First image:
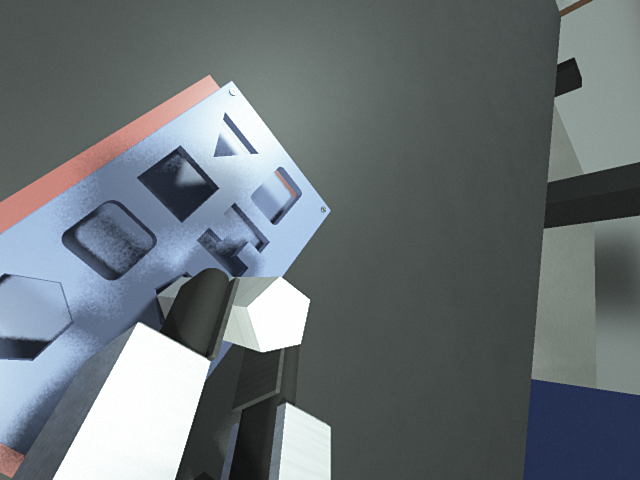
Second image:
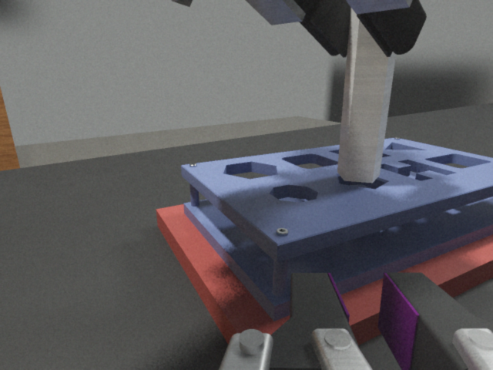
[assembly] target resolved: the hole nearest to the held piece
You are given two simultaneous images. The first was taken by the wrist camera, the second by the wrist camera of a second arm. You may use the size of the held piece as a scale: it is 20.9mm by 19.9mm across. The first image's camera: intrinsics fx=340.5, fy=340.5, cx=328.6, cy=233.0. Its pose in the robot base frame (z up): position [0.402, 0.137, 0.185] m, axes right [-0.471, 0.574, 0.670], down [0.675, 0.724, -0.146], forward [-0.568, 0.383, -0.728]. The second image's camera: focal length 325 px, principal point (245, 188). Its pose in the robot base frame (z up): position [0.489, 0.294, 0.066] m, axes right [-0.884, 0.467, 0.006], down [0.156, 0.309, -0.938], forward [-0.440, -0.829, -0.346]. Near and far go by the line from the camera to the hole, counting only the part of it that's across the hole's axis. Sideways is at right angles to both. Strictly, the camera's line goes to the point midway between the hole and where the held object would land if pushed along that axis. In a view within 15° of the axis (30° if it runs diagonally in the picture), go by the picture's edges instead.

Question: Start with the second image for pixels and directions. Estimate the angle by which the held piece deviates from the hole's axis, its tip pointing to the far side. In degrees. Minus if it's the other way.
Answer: 3

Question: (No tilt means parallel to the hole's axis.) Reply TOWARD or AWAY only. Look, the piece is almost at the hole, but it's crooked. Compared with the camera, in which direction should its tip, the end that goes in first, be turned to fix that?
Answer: TOWARD

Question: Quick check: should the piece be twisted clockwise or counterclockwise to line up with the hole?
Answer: clockwise

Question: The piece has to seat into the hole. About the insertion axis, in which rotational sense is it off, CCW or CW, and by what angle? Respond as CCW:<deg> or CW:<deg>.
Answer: CCW:9

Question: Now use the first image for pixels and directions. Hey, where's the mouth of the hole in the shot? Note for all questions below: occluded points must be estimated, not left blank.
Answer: (182, 300)

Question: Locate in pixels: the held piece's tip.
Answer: (180, 300)

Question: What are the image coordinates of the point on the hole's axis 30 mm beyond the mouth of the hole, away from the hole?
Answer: (207, 300)

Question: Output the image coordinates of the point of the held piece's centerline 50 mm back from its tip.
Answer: (226, 307)

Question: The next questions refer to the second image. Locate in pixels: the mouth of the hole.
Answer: (360, 179)

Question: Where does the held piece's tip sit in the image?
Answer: (358, 175)

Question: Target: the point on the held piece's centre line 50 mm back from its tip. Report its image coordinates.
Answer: (369, 71)

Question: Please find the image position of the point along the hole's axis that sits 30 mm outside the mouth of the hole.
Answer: (368, 120)

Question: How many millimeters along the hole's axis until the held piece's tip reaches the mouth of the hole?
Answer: 2.1 mm

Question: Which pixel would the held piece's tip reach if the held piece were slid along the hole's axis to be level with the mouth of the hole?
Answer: (357, 179)

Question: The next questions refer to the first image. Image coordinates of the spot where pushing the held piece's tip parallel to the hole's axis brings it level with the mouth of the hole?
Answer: (179, 300)
